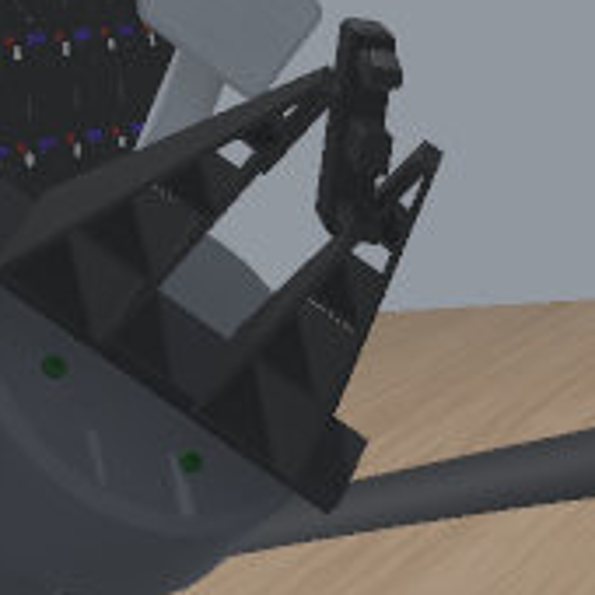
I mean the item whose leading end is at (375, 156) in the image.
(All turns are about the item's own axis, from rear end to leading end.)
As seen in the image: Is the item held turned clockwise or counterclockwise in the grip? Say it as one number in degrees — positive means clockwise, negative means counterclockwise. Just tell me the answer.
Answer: -30
